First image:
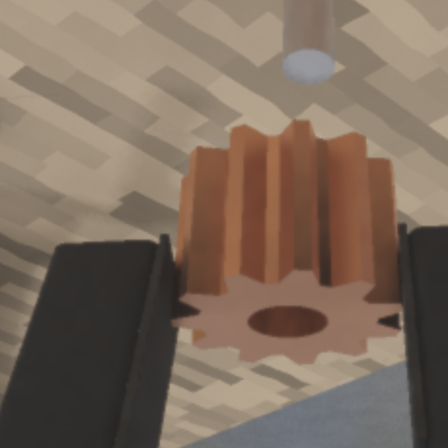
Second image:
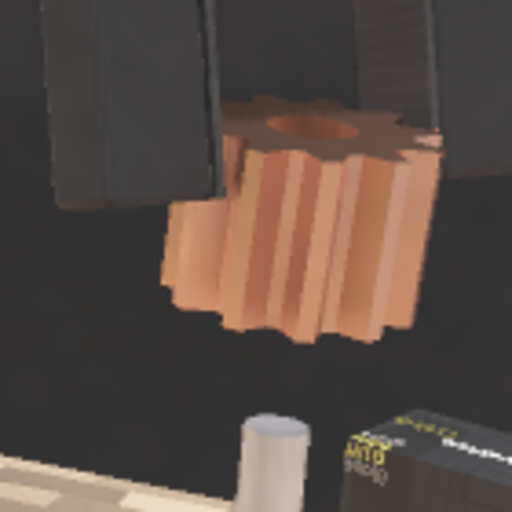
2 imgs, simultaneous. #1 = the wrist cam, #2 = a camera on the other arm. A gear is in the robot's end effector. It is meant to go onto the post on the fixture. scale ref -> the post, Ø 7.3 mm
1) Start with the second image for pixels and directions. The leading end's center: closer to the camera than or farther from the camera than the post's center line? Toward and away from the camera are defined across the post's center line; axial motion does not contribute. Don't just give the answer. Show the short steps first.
The second image: leading end at (286, 297), post at (276, 426)
The first image: leading end at (288, 179), post at (308, 67)
Let g be the gap along the axis, d the offset away from the second image's camera, and s the offset to the right in the second image
s ≈ -0.4 mm
In the second image it looks 14.1 mm out along the axis: 0.95 g + 0.33 d = 14.1
In the first image it looks 14.4 mm out along the axis: 0.75 g - 0.55 d + 0.37 s = 14.4
Solving: g = 16.3 mm, d = -4.2 mm
Answer: closer
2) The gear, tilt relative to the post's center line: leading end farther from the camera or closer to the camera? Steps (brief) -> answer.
Leading end at (286, 297)
10 mm back along its center line: (300, 211)
If it were straight, that would be at (296, 209)
The difference has a component of 1.1 px closer to the camera
At about 2.12 px/mm, that's 1.1 / 2.12 = 0.5 mm
Its rear end leans asin(0.5 / 10) = 3° that way, so its leading end points farther from the camera
Answer: farther
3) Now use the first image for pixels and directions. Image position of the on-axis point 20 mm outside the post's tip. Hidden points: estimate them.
(309, 188)
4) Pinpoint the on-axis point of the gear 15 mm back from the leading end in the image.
(288, 287)
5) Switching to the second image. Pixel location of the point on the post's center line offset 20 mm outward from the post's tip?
(295, 256)
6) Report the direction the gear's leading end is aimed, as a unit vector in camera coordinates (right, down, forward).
[-0.05, 0.93, 0.36]
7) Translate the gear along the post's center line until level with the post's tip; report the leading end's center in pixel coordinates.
(271, 438)
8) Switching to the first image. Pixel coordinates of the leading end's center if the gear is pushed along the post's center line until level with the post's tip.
(289, 83)
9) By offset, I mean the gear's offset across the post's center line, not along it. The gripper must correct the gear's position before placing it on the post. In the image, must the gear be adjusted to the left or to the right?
To the right
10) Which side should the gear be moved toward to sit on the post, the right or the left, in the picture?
right
